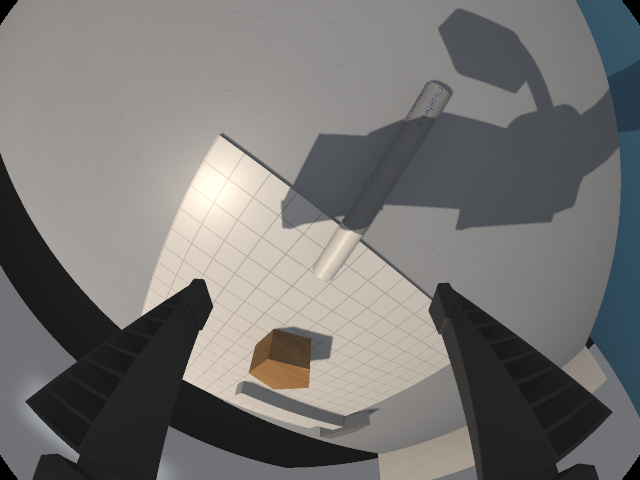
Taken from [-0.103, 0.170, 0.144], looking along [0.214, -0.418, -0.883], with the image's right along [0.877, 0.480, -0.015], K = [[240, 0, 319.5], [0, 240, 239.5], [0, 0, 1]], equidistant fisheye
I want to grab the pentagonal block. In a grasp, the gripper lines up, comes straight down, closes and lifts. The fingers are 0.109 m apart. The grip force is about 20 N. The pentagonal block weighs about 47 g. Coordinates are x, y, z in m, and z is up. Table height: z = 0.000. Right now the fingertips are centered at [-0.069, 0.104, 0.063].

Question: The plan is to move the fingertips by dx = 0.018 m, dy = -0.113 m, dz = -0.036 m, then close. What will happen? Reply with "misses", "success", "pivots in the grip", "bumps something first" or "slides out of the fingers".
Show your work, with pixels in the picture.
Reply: Open fingertips: [220, 353] and [340, 361]
Their height above the table: 0.026 m
Way in: clear.
The fingers overlap it by 0.008 m from their tips.
Width at the pads: 0.049 m
Once gripped, the pads press on it about 20° from head-on.
Weight: about 47 g
Center of mass: [283, 361], 0.017 m horizontally from the middle of where it's gripped
The pads can hold that.
Answer: success

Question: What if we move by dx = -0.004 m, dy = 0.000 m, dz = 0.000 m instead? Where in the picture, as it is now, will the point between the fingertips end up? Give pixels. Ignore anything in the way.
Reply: [314, 297]

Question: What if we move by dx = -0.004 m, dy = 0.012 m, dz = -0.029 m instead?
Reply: [326, 245]

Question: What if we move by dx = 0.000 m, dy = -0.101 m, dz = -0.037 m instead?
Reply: [262, 345]

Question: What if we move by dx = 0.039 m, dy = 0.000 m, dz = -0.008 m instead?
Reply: [384, 314]

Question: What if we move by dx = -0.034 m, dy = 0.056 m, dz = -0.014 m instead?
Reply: [313, 143]

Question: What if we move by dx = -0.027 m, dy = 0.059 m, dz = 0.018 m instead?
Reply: [338, 156]

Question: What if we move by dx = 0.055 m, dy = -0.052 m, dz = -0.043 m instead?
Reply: [351, 329]
